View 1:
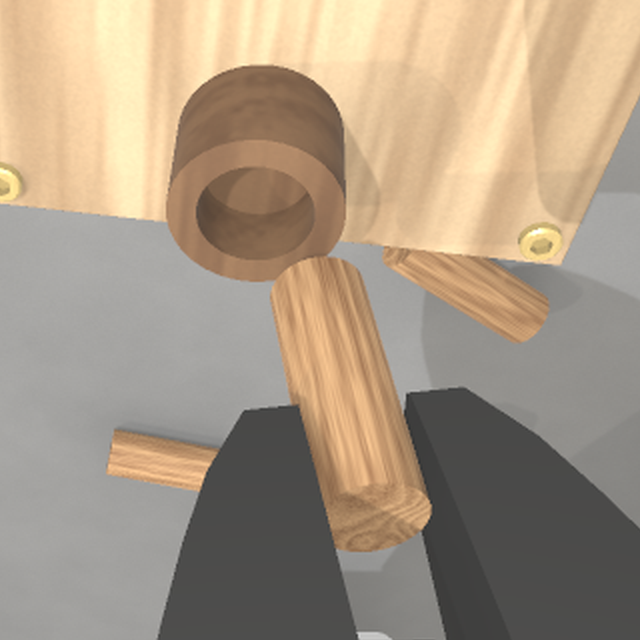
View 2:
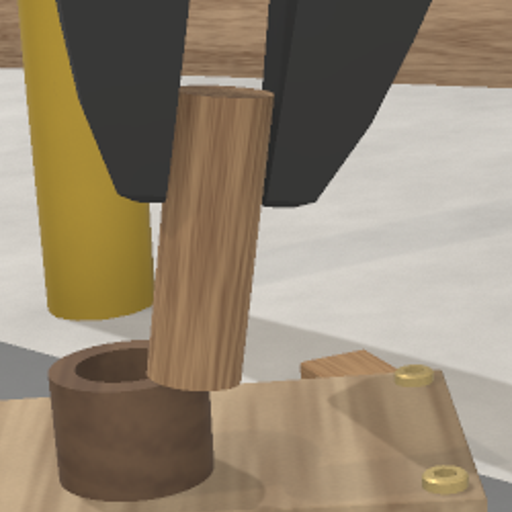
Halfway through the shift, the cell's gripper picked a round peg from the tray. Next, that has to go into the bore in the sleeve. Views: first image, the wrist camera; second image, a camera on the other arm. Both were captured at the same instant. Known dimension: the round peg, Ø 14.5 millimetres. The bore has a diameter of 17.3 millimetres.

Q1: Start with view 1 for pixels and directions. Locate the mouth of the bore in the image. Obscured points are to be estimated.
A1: [255, 215]
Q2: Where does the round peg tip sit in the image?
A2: [317, 293]
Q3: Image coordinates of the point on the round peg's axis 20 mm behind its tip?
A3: [340, 388]
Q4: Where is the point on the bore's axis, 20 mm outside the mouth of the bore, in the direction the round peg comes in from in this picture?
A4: [249, 312]
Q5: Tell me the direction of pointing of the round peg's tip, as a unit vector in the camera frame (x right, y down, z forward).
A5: [-0.07, -0.72, 0.69]
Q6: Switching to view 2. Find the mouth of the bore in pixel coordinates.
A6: [127, 364]
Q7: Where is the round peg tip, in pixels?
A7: [193, 377]
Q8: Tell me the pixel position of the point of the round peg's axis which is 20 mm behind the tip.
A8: [207, 248]
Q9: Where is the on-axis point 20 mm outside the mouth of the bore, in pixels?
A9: [117, 244]
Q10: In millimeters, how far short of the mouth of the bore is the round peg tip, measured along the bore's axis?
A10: 1.3 mm
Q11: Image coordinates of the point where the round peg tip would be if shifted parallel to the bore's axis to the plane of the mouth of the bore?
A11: [194, 385]
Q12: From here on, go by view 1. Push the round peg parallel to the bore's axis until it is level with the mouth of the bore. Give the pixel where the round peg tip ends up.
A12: [317, 287]
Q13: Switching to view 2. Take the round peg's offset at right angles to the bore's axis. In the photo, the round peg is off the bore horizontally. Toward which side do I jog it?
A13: The left side
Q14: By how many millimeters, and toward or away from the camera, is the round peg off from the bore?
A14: 13.3 mm toward the camera.
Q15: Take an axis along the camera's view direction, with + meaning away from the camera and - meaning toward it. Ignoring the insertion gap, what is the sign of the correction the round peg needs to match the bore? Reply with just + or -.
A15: +
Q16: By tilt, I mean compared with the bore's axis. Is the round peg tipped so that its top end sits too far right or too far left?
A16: right
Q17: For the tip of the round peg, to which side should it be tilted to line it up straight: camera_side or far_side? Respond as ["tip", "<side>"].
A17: ["tip", "far_side"]
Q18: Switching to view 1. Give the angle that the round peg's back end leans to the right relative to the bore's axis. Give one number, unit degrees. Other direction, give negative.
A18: 9
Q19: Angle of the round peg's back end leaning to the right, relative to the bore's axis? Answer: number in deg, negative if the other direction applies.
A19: 9
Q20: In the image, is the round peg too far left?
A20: No
